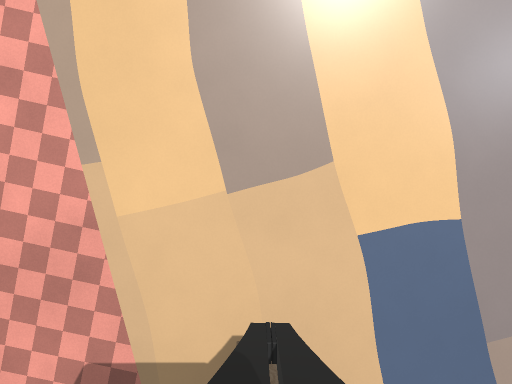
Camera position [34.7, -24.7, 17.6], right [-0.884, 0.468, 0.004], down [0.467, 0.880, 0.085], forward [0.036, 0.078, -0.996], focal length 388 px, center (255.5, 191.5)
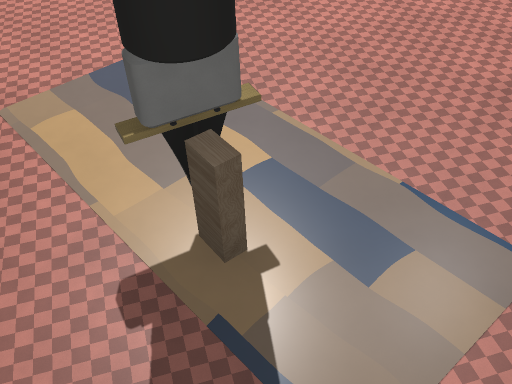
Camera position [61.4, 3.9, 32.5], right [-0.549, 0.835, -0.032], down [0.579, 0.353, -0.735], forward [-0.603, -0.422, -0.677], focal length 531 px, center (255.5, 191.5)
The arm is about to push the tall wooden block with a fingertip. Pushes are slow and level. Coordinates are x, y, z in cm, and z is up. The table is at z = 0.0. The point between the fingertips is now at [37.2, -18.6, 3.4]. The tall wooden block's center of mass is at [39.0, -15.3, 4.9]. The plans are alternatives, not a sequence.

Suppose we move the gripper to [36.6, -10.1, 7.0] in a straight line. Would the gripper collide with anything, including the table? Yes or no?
Yes

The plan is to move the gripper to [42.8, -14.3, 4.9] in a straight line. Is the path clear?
No.

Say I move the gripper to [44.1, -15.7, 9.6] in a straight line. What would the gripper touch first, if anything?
The tall wooden block
